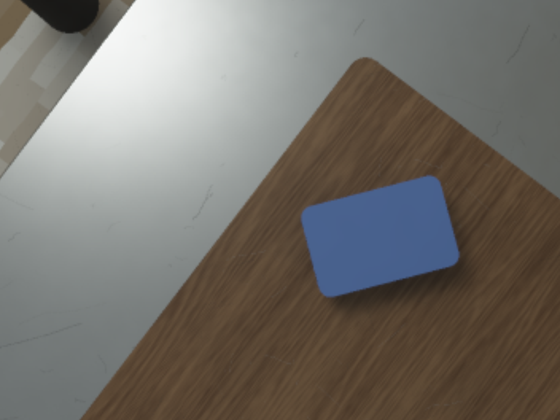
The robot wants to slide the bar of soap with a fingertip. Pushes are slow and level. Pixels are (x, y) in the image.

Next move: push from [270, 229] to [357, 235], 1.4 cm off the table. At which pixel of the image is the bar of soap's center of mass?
[377, 236]

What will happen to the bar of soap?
It slides along with almost no turn.
